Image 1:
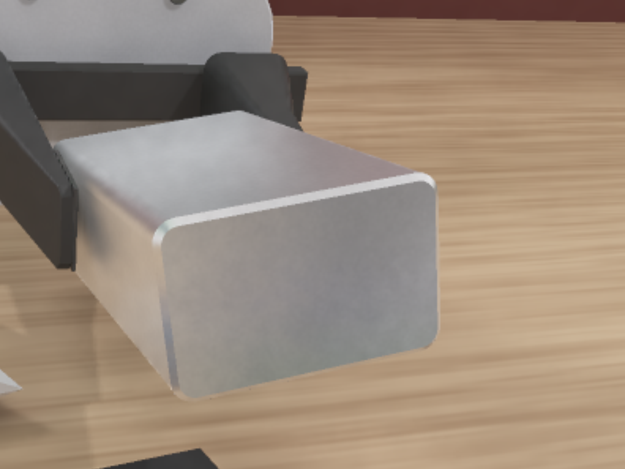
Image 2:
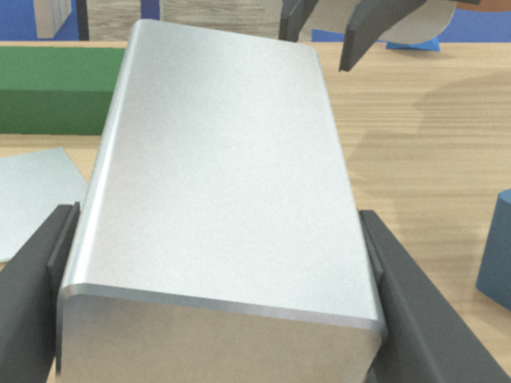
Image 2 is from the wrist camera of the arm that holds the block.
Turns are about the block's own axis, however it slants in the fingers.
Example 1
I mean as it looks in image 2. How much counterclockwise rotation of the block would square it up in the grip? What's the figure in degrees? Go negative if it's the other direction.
+9
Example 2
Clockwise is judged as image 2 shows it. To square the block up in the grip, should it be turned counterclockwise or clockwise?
Counterclockwise
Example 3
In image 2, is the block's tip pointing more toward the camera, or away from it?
Away
